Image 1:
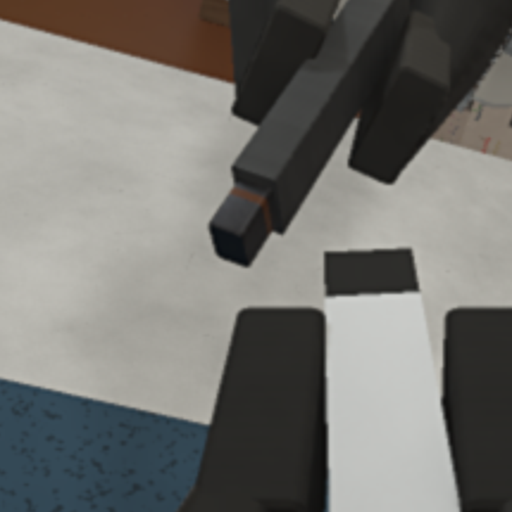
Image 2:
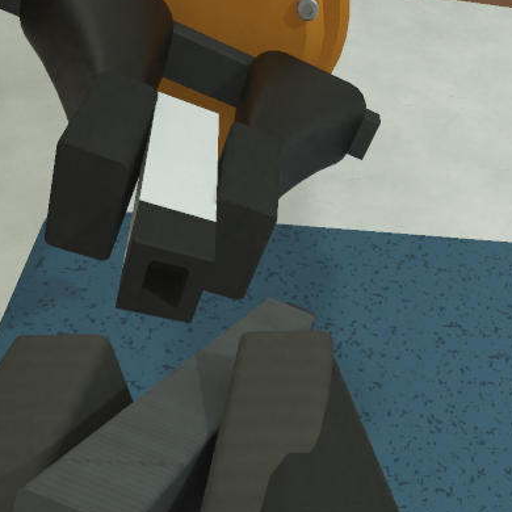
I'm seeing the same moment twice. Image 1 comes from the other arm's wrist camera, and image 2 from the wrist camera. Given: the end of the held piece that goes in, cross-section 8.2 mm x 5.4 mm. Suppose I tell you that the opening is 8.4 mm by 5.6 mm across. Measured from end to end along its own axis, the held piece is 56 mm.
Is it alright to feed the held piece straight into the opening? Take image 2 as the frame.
Not yet. Tilt the held piece's rear end 20° right and 28° away from the camera, pivoting on its leading end. Twist it 4° clockwise, as seen from its rear end. Shift the held piece 18.3 mm left and 1.9 mm toward the camera. Then slide it straight in.
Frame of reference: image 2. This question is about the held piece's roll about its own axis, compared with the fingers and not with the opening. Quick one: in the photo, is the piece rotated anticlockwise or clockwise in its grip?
It's rotated clockwise in its grip.
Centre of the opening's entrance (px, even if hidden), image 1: (368, 291)
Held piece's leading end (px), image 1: (228, 246)
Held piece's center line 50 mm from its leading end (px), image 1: (377, 19)
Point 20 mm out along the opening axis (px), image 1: (360, 209)
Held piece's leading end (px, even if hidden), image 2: (292, 331)
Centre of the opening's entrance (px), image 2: (163, 285)
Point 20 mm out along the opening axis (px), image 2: (152, 392)
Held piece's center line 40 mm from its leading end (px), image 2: (170, 462)
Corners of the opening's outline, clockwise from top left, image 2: (149, 259), (190, 269), (176, 309), (137, 301)
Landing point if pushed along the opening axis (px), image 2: (289, 298)
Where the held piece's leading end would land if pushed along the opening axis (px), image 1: (224, 278)
